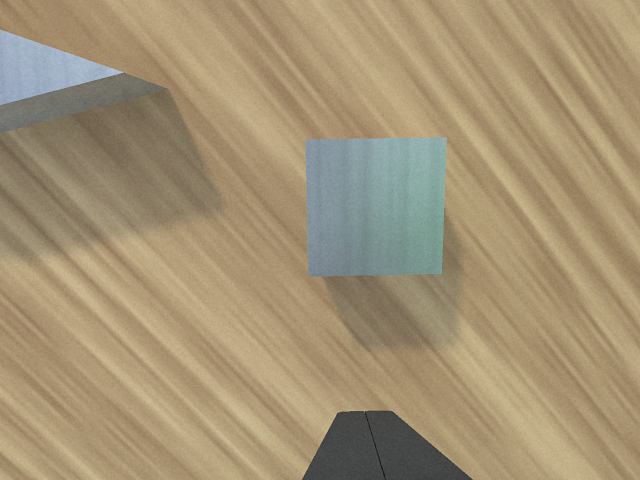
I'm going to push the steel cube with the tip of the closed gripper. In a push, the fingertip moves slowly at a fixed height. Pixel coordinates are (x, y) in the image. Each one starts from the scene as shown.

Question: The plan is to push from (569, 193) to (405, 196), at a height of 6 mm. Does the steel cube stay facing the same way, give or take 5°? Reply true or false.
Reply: true

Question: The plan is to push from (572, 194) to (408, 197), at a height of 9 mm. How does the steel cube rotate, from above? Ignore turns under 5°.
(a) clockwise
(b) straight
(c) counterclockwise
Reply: b

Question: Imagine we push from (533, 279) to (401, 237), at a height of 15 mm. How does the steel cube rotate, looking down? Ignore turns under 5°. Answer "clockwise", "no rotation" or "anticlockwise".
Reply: clockwise

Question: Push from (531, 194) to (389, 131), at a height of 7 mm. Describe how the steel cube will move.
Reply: It slides, and turns counterclockwise by about 40° (seen from above).
